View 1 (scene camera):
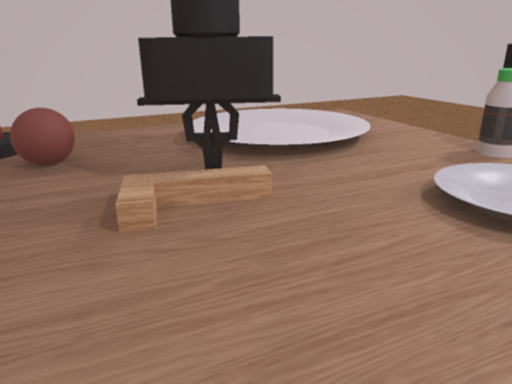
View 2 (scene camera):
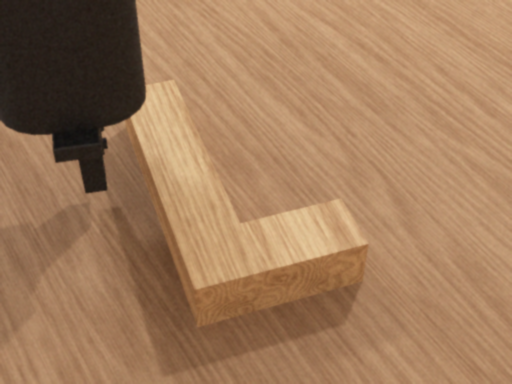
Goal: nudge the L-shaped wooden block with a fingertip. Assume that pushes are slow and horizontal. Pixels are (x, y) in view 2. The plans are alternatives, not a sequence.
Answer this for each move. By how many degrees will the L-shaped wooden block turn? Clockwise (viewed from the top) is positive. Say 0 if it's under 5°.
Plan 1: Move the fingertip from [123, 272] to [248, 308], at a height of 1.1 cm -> -16
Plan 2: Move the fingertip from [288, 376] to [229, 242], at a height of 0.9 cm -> 0
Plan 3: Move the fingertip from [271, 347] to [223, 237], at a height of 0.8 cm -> 0
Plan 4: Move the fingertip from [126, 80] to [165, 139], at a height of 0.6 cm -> 0
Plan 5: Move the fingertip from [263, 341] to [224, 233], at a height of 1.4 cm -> 0
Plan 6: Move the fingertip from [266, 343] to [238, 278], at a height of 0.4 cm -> 0
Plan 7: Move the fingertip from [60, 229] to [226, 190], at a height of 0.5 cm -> 21
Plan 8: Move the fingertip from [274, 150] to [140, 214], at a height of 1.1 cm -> -31
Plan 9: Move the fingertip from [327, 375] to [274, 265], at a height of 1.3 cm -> 0
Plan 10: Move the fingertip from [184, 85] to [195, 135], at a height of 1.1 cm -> 0
